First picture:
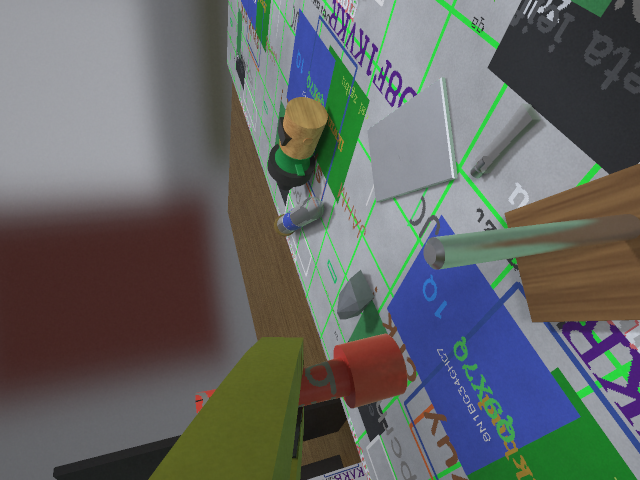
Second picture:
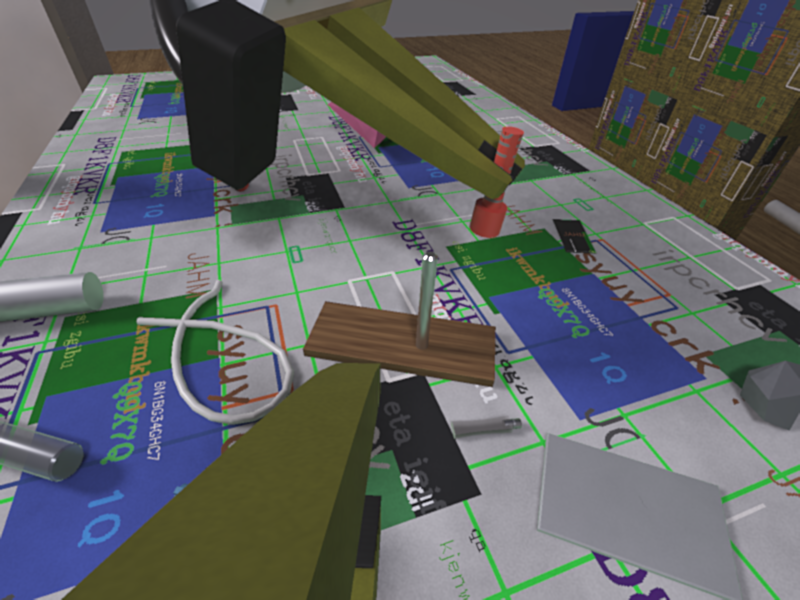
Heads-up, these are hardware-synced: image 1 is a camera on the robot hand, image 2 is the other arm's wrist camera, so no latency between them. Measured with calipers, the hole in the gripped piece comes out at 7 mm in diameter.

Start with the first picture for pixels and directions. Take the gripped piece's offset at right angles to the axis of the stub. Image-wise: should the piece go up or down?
Up
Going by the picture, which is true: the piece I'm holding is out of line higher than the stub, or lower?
lower
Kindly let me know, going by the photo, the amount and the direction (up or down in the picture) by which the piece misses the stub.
Down, 21 mm
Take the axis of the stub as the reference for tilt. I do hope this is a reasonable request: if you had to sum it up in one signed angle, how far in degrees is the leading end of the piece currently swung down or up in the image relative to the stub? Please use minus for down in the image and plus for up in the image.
+2°
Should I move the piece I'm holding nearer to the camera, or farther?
I should move it nearer.
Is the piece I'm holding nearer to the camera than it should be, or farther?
It's farther than it should be.
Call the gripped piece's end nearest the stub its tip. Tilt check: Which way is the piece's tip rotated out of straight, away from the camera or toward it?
The tip is rotated 5° toward the camera.
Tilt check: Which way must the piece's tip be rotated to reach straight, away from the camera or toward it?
The tip must be rotated 5° away from the camera.
